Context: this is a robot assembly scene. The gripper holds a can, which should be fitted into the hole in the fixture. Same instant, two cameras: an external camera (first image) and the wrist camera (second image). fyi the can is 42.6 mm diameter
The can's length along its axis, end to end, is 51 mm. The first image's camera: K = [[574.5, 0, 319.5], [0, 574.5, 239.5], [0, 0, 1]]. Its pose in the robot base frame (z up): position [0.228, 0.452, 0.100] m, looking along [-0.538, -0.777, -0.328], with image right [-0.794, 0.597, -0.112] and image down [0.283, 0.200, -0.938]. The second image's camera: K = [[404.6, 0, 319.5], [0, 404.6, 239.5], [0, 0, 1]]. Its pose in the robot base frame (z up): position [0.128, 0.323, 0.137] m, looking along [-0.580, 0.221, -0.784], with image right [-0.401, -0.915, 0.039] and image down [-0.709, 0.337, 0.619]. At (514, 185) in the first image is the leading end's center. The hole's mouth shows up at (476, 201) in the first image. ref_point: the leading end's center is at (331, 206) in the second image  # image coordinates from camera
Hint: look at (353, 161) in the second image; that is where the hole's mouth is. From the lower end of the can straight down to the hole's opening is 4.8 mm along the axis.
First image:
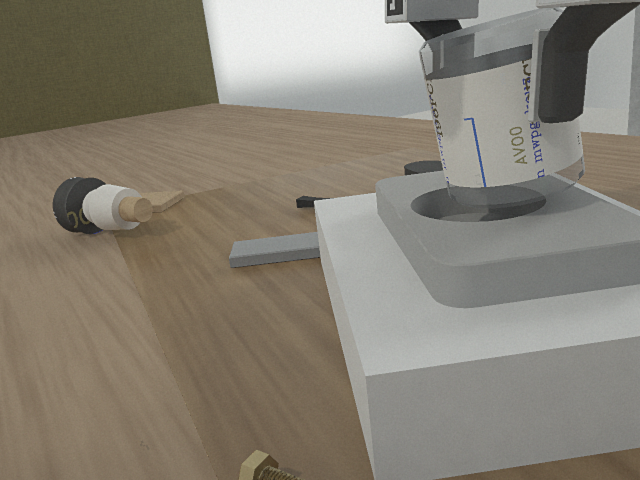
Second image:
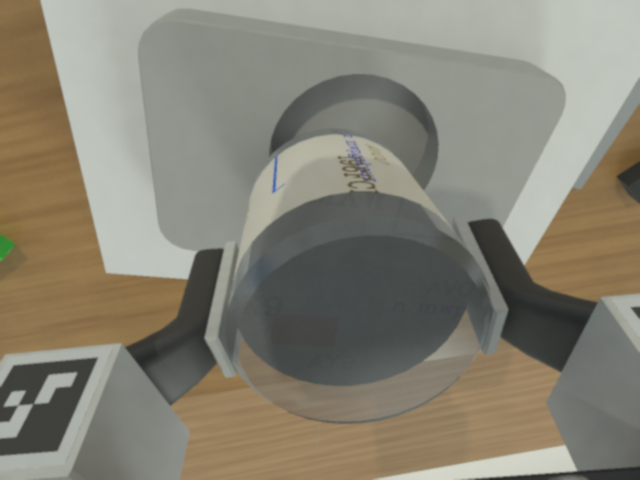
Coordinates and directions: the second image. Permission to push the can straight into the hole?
No. Swing the can's tail end 3 deg left and 9 deg to the far side, pivoting on its leading end. Move the can 7.7 mm right and 9.6 mm to the near side. Then slide it straight in.
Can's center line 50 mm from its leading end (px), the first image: (488, 29)
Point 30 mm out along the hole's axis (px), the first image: (474, 110)
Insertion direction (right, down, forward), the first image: [0.11, 0.94, 0.33]
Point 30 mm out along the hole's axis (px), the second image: (369, 231)
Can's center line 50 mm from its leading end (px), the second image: (361, 338)
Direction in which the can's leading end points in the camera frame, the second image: [-0.07, -0.49, 0.87]
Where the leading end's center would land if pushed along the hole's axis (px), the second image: (330, 197)
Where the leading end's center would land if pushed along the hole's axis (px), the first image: (514, 199)
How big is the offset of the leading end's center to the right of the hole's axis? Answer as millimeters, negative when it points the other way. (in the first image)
+12.3
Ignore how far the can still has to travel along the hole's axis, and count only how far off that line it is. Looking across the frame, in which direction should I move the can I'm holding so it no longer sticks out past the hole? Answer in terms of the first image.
To the left.
